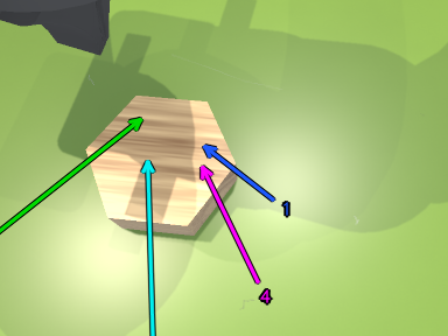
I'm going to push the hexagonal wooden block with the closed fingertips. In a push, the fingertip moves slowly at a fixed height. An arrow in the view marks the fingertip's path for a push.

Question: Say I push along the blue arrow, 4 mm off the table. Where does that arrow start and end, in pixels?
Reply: From (273, 199) to (205, 146)

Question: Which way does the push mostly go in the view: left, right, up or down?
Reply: left

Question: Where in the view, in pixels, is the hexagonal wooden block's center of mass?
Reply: (164, 164)

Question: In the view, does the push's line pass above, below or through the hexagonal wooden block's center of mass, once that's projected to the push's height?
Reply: Above it

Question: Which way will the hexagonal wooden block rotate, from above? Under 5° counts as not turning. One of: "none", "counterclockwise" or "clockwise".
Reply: counterclockwise
